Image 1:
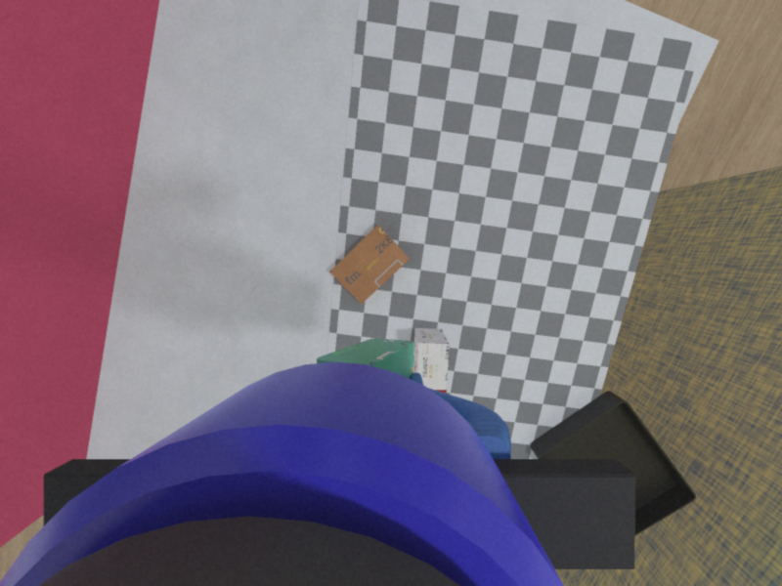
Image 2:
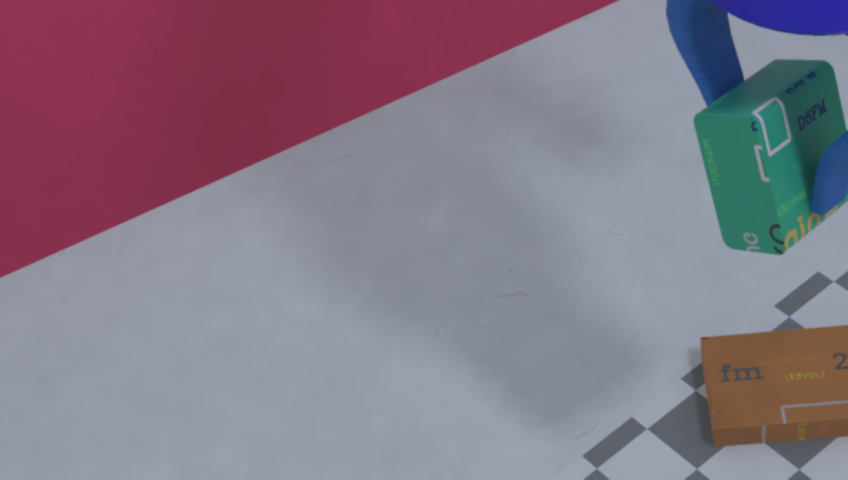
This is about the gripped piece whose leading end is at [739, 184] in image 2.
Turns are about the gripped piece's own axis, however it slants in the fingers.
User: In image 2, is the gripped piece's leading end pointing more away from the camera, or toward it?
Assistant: Toward

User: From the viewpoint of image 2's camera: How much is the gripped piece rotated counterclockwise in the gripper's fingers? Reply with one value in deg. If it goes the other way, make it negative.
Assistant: 22

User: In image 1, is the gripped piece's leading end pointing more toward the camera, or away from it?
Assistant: Away
